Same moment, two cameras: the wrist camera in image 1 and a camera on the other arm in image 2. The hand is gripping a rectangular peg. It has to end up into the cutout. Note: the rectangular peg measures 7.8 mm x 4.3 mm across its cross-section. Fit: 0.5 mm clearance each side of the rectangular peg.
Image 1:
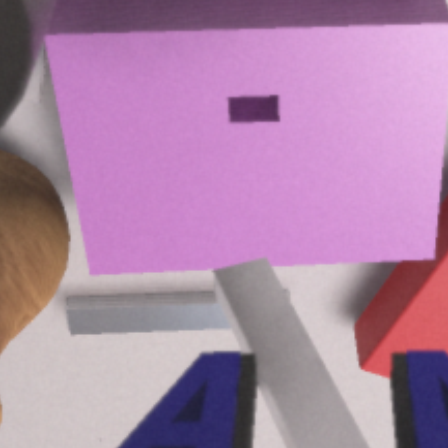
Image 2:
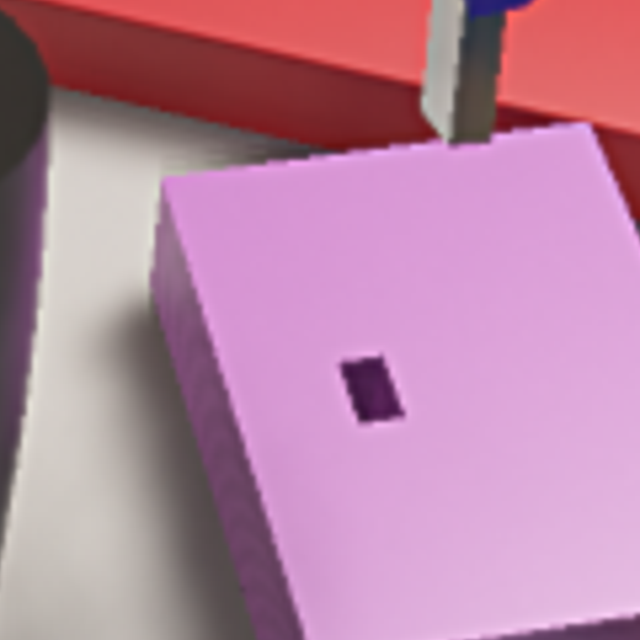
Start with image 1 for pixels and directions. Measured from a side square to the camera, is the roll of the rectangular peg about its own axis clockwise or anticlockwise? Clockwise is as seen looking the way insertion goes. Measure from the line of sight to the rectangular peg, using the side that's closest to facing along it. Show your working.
Across its tip, its midline runs from (216, 278) to (261, 266)
Square to the camera, that would run from (217, 282) to (260, 261)
So it's rolled about 17° clockwise
=> clockwise
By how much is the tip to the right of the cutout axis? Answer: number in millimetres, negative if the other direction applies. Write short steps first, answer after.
Tip at (239, 272), cutout at (253, 109)
Gap along the axis ≈ 42.6 mm
Pushed straight in, it lands at (238, 114)
Its miss has a component of 15.8 px to the left
Scale that way ≈ 5.75 px/mm
Offset = 15.8 / 5.75 = 2.7 mm
=> -2.7
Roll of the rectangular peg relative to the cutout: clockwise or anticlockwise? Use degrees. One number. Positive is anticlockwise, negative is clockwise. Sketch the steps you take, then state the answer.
Across its tip, its midline runs from (216, 278) to (261, 266)
Matched to the cutout, that would run from (216, 278) to (261, 266)
So it's rolled about 0°
=> 0
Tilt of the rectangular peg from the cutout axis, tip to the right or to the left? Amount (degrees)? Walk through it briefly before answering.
Tip at (239, 272)
30 mm back along its center line: (316, 427)
If it were straight, that would be at (240, 438)
The difference has a component of 76.7 px to the right
At about 8.49 px/mm, that's 76.7 / 8.49 = 9.0 mm
Its back end leans asin(9.0 / 30) = 17° that way, so its tip points to the left
=> left, 17°
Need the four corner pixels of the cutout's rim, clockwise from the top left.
(227, 96), (278, 95), (279, 121), (229, 123)
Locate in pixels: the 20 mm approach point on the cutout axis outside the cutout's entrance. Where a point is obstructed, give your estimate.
(255, 174)
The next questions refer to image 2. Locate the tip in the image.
(455, 129)
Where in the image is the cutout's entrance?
(371, 389)
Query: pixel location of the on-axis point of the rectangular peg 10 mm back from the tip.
(466, 32)
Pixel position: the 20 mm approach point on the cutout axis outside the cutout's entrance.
(400, 267)
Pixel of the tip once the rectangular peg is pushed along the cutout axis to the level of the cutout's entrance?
(386, 408)
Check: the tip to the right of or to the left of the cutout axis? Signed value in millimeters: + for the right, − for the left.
2.0
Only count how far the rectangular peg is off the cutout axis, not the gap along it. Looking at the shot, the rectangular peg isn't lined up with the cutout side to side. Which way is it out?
Right
